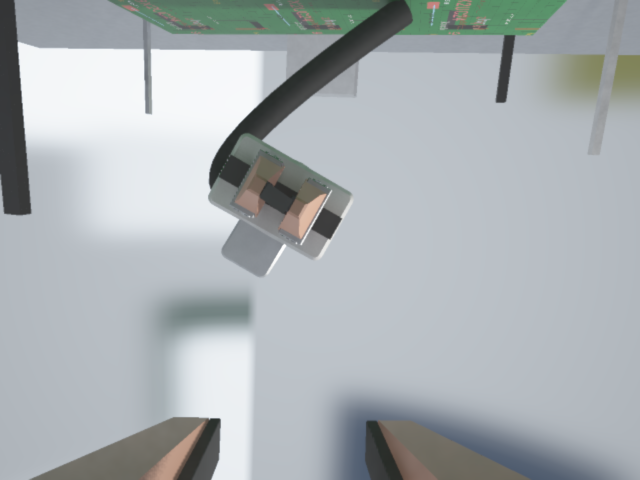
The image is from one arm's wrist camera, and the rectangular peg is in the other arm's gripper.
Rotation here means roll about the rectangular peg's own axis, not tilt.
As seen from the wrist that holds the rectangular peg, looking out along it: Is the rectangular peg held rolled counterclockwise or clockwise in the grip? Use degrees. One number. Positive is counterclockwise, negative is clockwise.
6

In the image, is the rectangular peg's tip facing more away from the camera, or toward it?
toward
